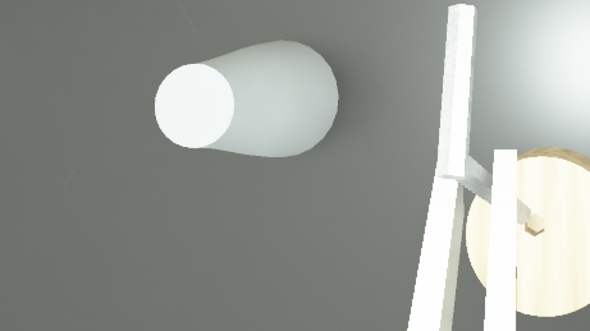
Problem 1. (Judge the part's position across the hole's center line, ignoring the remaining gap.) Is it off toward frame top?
Yes
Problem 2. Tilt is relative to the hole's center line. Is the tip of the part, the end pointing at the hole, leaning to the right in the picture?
Yes
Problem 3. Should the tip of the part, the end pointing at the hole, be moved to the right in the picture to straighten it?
No
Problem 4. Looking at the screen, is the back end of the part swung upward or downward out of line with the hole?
upward
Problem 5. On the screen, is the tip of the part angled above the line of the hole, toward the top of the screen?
No
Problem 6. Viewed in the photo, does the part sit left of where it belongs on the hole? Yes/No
Yes
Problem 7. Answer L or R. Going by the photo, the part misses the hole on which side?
L
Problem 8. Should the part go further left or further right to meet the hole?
right
